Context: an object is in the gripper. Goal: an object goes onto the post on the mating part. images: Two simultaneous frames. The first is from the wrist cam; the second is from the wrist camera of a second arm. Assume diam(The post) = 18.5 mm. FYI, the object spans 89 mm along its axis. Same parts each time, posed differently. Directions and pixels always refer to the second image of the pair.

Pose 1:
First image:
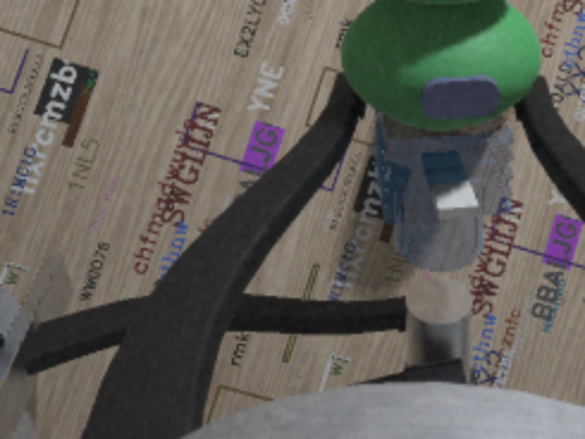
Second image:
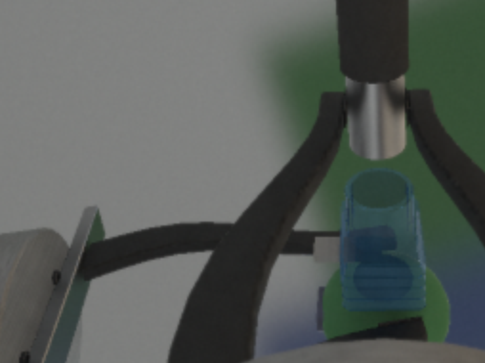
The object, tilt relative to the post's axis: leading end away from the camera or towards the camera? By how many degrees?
0°

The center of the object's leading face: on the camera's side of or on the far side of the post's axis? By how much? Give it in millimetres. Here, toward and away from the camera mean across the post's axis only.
0.0 mm

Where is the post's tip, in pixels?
(377, 142)

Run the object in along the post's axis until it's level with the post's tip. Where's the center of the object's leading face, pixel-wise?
(377, 142)

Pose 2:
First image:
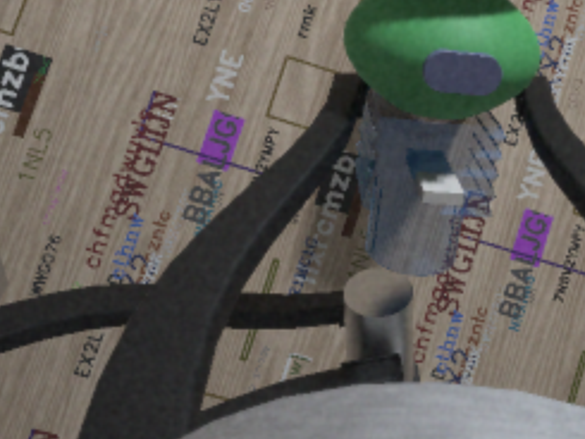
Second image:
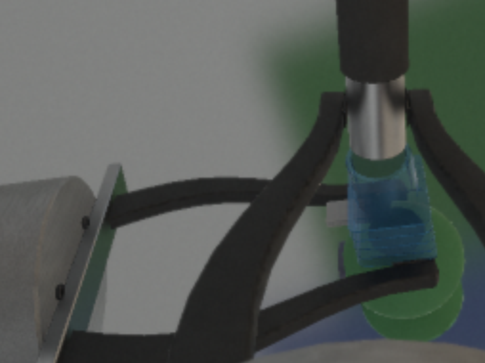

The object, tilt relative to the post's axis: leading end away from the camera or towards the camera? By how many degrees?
10° towards

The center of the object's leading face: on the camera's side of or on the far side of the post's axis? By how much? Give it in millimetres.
8.6 mm to the far side

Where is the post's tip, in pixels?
(377, 142)

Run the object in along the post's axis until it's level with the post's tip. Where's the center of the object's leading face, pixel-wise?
(377, 128)

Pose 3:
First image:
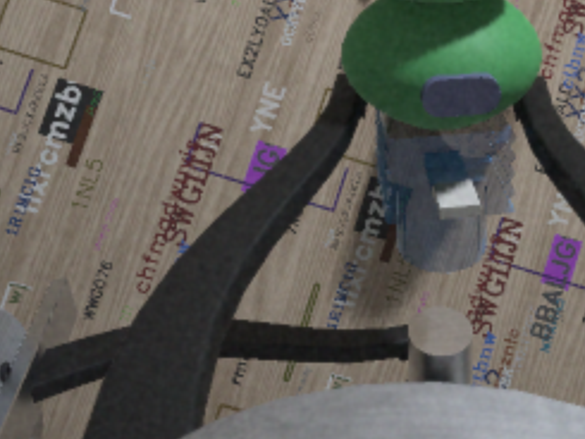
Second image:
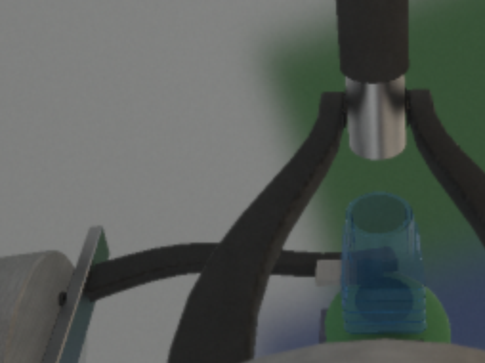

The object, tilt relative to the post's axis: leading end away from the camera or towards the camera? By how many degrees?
0°

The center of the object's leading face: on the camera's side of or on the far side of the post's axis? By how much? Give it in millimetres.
0.0 mm

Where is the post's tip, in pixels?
(377, 142)

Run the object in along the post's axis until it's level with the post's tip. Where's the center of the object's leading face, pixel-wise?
(376, 142)
